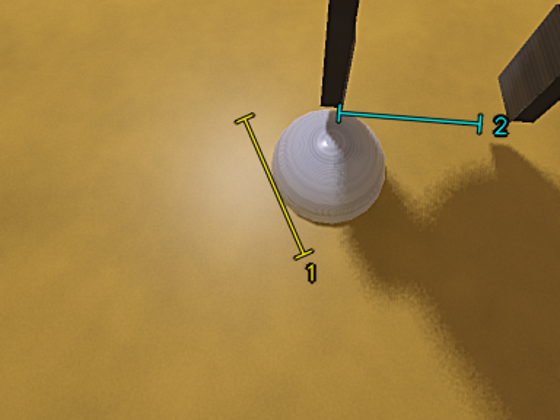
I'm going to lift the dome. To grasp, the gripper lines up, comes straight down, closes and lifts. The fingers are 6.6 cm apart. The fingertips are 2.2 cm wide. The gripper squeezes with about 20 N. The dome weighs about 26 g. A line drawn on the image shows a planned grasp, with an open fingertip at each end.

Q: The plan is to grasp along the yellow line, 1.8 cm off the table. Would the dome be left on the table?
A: Yes.
